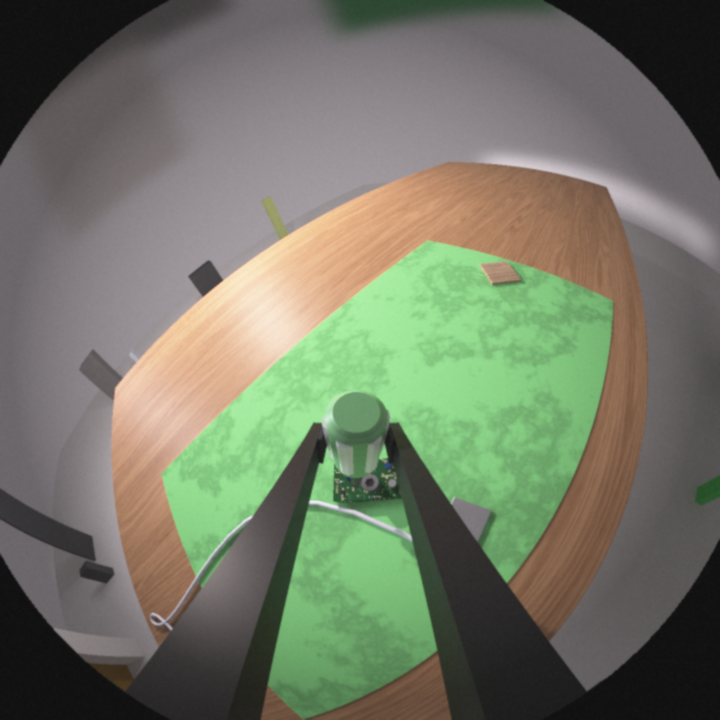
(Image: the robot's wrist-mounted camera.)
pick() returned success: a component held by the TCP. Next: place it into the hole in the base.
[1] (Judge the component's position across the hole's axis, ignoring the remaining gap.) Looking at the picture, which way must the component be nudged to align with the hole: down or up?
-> Up
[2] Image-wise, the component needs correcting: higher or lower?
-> Higher
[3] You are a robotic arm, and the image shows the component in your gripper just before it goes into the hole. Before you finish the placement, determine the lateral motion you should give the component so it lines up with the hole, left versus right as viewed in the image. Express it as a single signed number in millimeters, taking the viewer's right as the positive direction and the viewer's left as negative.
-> +8.0 mm
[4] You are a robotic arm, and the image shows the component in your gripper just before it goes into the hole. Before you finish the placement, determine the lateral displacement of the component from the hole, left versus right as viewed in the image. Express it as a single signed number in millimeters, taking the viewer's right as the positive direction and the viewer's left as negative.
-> -8.0 mm
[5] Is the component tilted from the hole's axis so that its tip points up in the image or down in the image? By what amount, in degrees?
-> 2° down
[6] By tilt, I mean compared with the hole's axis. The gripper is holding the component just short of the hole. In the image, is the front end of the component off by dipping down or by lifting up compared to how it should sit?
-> down
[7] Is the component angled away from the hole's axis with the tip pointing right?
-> No
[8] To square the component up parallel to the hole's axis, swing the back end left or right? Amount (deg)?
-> 16° left
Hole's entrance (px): (369, 482)
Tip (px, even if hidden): (356, 484)
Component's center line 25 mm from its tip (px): (356, 474)
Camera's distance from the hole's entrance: 18.8 cm
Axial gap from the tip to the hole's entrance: 0.0076 m
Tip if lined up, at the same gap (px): (367, 480)
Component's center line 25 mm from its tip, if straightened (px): (344, 475)
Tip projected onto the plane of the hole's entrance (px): (359, 486)
